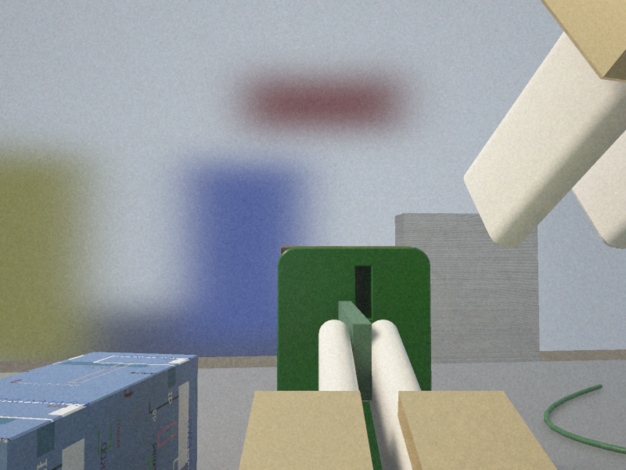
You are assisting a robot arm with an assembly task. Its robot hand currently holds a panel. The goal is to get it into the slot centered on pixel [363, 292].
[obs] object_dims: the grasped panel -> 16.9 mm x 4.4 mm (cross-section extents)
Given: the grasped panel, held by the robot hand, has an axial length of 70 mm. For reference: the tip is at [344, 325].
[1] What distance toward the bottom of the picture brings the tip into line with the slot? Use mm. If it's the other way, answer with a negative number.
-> -11.2

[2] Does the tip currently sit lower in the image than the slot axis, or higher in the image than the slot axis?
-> lower
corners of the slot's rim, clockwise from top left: [355, 266], [371, 266], [371, 318], [355, 318]
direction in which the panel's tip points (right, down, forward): [0.00, 0.04, 1.00]

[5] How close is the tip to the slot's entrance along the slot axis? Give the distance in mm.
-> Unclear when looking along the axis: about 0 to 19 mm. A side view would help.
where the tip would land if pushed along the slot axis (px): [344, 324]
